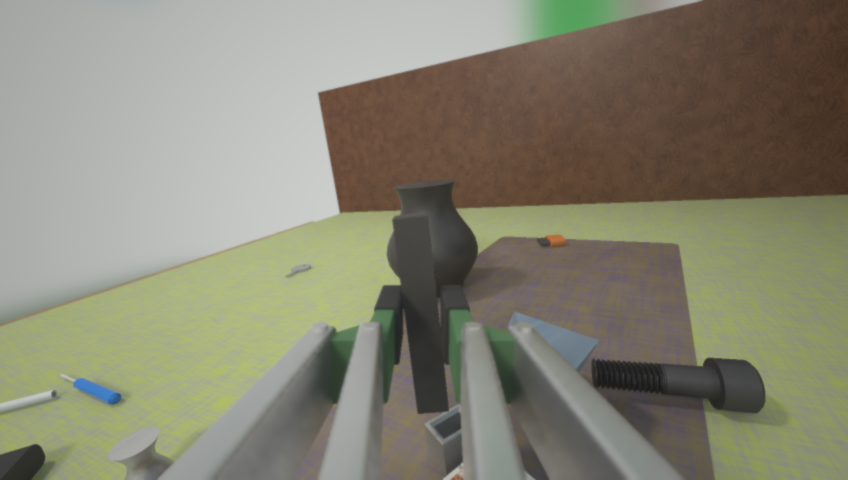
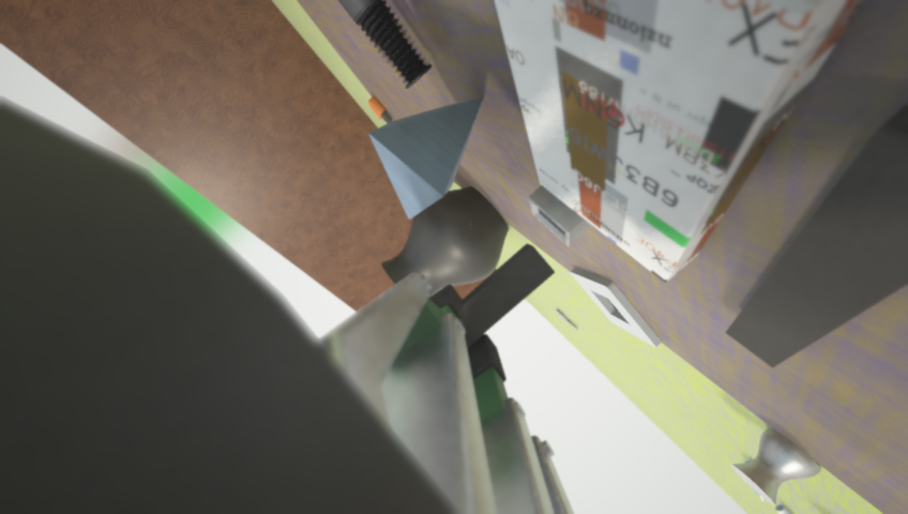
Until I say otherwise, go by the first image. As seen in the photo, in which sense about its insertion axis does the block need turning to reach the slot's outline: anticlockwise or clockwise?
anticlockwise
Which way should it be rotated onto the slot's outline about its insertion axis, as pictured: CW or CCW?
CCW
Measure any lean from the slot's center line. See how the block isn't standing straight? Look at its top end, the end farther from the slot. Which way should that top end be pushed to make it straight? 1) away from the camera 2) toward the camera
2
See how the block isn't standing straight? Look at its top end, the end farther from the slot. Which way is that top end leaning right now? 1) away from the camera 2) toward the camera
1
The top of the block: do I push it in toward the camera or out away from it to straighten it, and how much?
In toward the camera, 3 degrees
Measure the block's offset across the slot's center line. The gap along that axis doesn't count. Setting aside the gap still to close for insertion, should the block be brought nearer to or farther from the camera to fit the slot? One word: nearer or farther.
farther
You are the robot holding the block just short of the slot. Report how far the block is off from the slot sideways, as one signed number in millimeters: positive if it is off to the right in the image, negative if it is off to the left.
-7.7 mm
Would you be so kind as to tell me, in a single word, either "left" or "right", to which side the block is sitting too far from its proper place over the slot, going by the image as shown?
left
